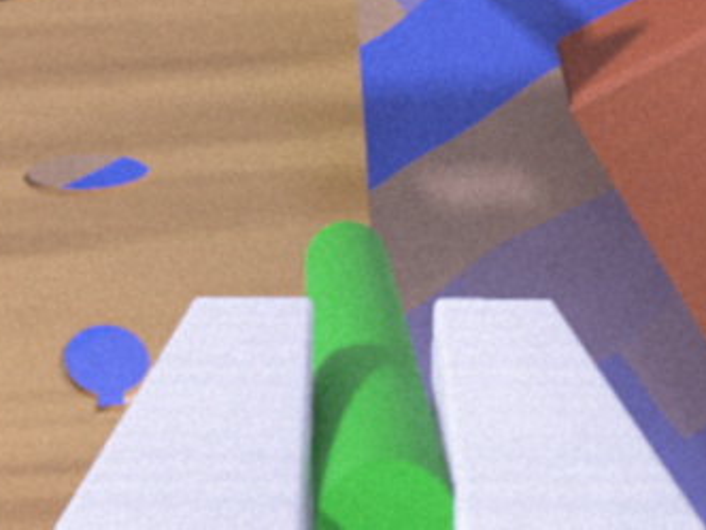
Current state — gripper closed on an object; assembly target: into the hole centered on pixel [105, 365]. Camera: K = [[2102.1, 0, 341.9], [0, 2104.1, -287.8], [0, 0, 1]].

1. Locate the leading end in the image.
[346, 263]

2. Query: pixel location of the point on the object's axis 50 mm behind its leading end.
[366, 391]

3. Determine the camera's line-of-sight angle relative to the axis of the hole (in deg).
34 deg

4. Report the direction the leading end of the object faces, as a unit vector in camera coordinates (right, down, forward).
[-0.02, 0.09, 1.00]

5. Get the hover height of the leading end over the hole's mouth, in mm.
6 mm

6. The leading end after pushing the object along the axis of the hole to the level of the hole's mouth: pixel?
[346, 231]

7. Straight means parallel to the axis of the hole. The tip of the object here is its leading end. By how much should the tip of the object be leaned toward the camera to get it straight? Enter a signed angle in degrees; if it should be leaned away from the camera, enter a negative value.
21°

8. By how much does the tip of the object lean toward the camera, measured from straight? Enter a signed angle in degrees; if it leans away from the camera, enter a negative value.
-21°

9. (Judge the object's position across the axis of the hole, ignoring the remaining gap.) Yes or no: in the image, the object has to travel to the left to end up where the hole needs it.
Yes

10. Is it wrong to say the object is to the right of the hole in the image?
No

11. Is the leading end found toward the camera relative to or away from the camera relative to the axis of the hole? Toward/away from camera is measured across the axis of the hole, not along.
Toward

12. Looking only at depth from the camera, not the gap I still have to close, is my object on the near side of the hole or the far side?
It's on the near side.
